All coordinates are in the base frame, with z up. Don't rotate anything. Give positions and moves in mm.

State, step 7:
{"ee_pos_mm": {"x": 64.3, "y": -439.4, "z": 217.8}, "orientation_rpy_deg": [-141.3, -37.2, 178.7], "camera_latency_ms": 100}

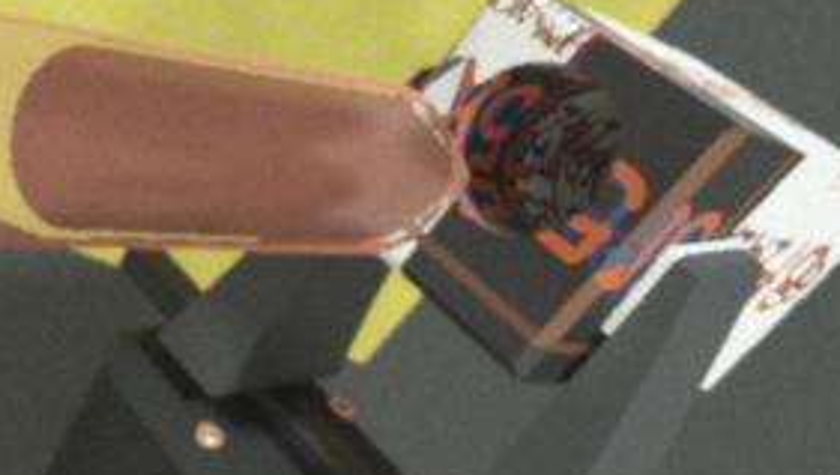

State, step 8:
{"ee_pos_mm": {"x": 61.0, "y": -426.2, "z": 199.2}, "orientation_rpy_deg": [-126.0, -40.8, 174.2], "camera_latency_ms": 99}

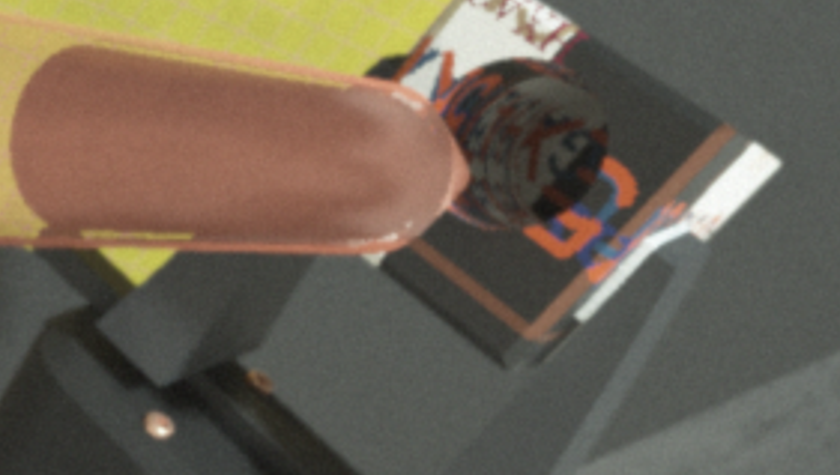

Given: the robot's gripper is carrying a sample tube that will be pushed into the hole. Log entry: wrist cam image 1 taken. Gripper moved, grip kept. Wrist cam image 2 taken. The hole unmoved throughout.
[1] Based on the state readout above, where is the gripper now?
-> {"x": 61.0, "y": -426.2, "z": 199.2}

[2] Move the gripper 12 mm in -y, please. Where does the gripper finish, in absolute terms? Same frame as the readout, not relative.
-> {"x": 61.0, "y": -438.2, "z": 199.2}

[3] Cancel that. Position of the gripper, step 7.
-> {"x": 64.3, "y": -439.4, "z": 217.8}
